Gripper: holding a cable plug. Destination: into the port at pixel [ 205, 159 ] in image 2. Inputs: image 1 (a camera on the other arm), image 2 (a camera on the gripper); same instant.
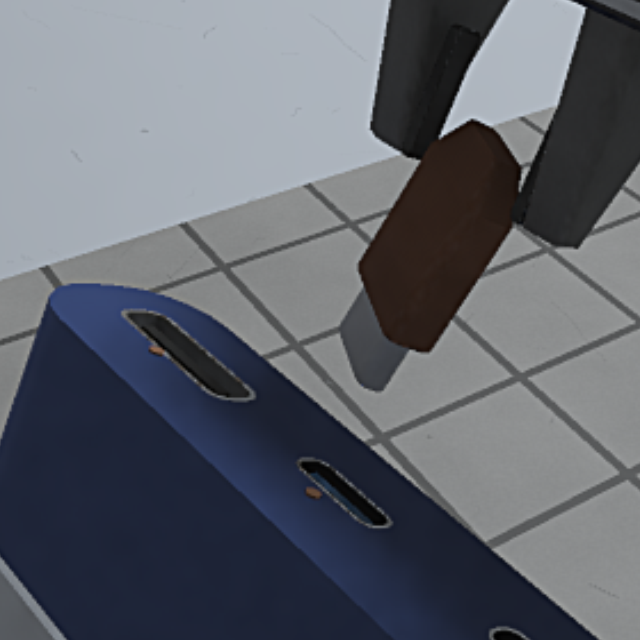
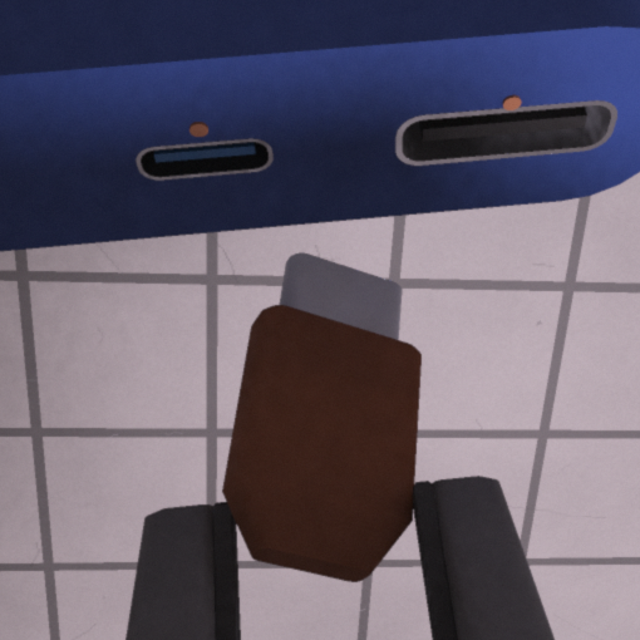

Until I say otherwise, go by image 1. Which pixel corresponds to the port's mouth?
(343, 492)
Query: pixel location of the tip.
(359, 359)
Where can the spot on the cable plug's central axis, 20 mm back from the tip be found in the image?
(437, 237)
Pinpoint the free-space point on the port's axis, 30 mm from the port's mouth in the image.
(440, 269)
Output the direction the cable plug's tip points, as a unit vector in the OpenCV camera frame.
[-0.52, 0.77, 0.38]
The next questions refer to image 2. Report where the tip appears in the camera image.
(344, 276)
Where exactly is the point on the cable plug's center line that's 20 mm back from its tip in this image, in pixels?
(326, 432)
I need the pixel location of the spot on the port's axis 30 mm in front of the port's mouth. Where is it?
(211, 394)
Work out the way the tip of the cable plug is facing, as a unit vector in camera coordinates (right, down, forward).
[0.09, -0.82, 0.57]
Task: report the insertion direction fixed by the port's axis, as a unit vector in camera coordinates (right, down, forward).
[-0.10, -0.81, 0.57]
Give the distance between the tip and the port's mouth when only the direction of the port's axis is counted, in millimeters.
10.5
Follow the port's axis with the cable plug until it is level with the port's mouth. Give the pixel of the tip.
(336, 206)
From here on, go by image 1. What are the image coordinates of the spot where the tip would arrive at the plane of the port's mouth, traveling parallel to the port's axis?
(330, 427)
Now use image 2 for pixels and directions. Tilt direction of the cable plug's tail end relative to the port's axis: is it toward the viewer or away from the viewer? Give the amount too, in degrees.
0°
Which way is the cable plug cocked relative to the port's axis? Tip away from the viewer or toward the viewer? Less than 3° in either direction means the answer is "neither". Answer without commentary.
neither
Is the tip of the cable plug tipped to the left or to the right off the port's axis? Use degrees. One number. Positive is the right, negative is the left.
11
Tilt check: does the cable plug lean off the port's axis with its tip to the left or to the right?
right
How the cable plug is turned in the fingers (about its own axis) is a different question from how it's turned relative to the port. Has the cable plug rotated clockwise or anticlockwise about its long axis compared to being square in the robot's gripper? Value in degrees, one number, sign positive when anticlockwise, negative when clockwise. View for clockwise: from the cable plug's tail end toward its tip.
-24
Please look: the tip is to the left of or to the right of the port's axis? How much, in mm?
14.8 mm right
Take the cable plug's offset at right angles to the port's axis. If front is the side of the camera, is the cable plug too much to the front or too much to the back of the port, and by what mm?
Too much to the back, 10.0 mm.
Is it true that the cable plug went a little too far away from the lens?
Yes
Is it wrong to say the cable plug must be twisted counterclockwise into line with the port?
No
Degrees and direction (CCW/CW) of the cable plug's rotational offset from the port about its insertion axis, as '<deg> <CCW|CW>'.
24 CW
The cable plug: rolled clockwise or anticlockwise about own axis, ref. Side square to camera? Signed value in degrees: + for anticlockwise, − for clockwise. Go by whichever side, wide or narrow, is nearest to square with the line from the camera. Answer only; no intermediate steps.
-19
